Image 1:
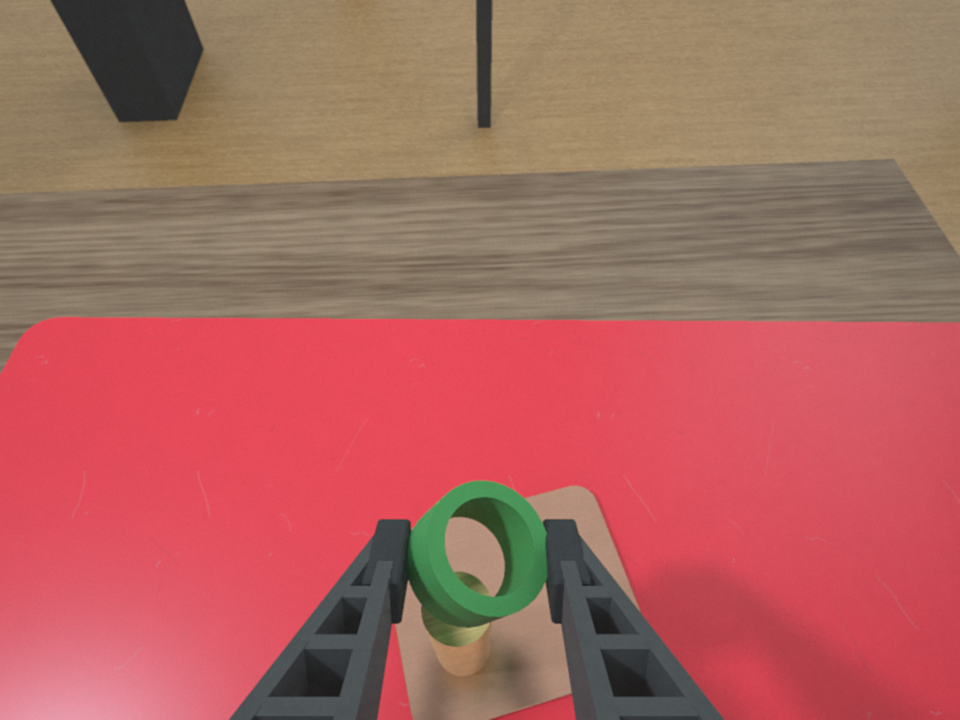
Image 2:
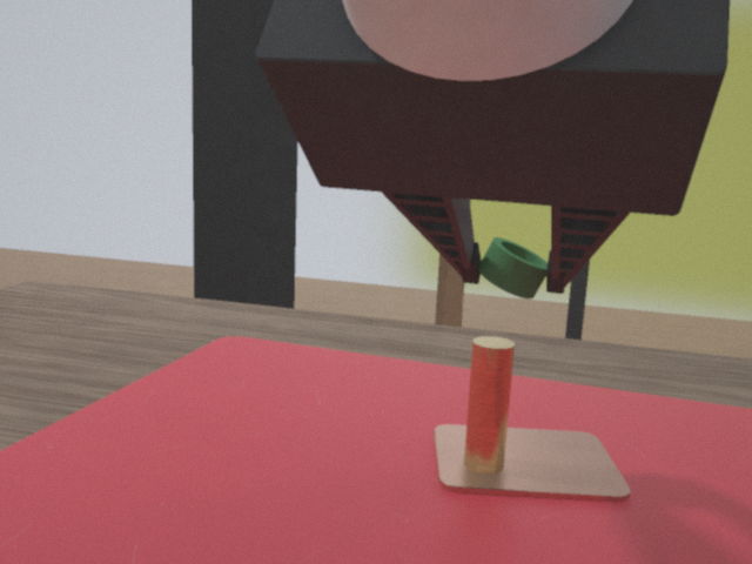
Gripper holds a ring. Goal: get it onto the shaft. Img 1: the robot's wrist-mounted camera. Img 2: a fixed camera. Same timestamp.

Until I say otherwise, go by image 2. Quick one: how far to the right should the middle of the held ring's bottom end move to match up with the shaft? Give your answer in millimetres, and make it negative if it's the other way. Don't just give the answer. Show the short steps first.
Bottom at x=505, y=282, shaft at x=493, y=342
Gap along the axis ≈ 27.5 mm
Pushed straight on, it lands at x=500, y=340
Its miss has a component of 6.8 px to the right
Scale that way ≈ 2.2 px/mm
Offset = 6.8 / 2.2 = 3.1 mm
=> -3.1
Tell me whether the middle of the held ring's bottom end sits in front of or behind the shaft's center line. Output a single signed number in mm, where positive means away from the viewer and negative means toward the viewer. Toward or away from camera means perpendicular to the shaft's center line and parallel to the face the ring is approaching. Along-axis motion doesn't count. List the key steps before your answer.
Bottom at x=505, y=282, shaft at x=493, y=342
Gap along the axis ≈ 27.5 mm
Pushed straight on, it lands at x=500, y=340
Its miss has a component of 2.5 px away from the viewer
Scale that way ≈ 0.6 px/mm
Offset = 2.5 / 0.6 = 4.2 mm
=> 4.2
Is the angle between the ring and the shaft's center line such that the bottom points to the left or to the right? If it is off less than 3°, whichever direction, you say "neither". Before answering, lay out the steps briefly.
Bottom at x=505, y=282
10 mm back along its center line: x=516, y=263
If it were straight, that would be at x=507, y=260
The difference has a component of 8.8 px to the right
At about 2.25 px/mm, that's 8.8 / 2.25 = 3.9 mm
Its top leans asin(3.9 / 10) = 23° that way, so its bottom points to the left
=> Left
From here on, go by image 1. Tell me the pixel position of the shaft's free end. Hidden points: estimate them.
x=456, y=607
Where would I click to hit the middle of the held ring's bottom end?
x=463, y=561
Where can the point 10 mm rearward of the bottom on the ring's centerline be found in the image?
x=480, y=551
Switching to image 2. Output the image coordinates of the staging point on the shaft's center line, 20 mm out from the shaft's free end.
x=497, y=299
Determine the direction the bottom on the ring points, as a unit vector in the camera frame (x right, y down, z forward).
[-0.41, 0.85, 0.33]
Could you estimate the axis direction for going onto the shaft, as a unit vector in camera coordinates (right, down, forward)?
[-0.04, 0.98, 0.21]
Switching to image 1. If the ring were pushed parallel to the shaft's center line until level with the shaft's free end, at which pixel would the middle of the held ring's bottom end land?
x=466, y=590
